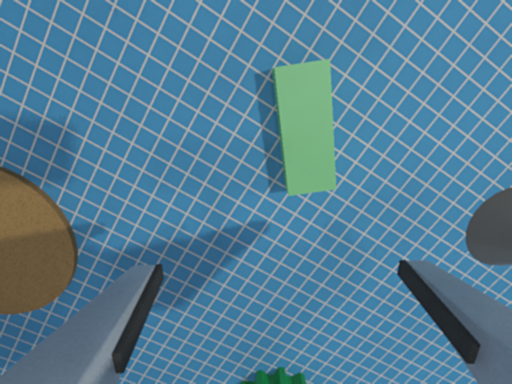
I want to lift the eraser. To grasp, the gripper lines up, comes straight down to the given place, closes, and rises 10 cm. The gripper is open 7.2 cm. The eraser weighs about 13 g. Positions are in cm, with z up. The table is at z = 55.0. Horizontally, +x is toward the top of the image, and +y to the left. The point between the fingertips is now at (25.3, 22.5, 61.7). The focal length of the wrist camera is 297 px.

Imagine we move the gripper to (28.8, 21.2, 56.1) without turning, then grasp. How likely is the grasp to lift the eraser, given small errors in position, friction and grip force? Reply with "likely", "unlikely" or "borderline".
borderline
